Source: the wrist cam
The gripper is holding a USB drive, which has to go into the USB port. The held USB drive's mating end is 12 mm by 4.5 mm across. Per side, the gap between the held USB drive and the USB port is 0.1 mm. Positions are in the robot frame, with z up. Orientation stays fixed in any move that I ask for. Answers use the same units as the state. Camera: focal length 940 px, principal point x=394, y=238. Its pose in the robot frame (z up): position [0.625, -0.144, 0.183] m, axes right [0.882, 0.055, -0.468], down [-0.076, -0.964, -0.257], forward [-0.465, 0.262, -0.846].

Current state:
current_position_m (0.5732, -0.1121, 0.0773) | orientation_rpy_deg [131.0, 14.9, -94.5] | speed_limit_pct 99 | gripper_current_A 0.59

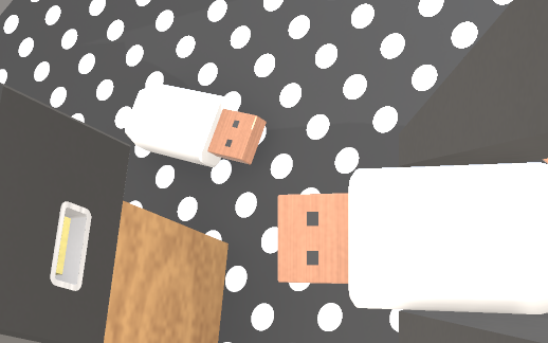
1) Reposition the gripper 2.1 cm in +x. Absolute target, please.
(0.5942, -0.1121, 0.0773)

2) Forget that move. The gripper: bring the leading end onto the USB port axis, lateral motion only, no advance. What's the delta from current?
(0.0000, 0.0031, -0.0032)
